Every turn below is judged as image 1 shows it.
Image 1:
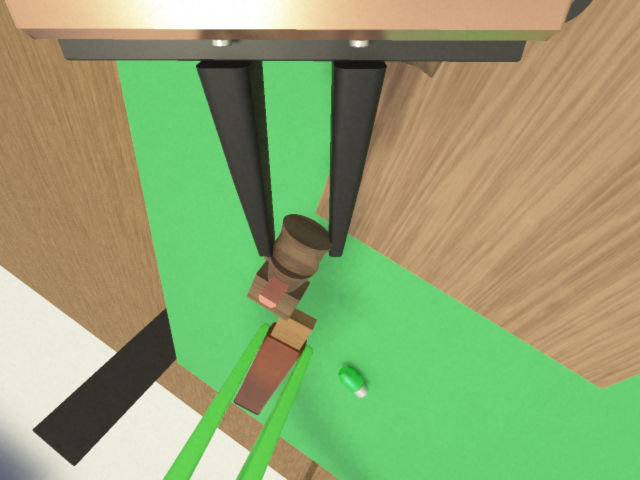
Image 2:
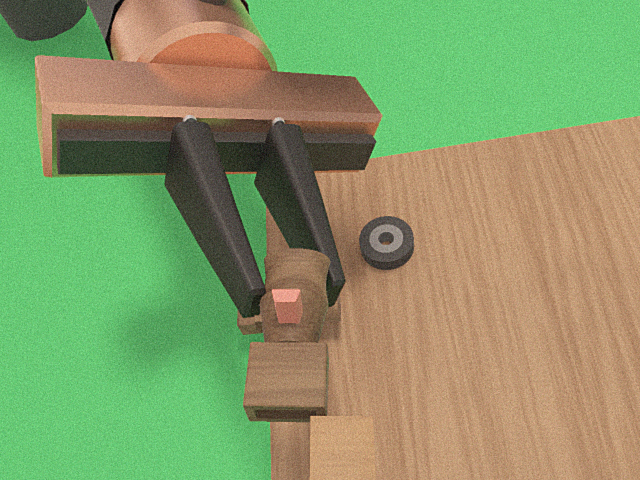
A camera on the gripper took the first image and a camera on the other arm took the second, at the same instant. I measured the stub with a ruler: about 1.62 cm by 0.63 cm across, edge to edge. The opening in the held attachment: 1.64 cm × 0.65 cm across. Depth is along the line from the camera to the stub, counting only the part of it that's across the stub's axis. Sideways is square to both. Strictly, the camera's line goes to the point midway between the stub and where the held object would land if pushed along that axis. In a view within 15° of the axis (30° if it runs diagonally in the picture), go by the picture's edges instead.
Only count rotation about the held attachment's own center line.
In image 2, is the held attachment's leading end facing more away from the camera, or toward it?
Toward

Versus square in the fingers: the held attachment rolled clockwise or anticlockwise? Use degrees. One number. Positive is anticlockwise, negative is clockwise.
-23
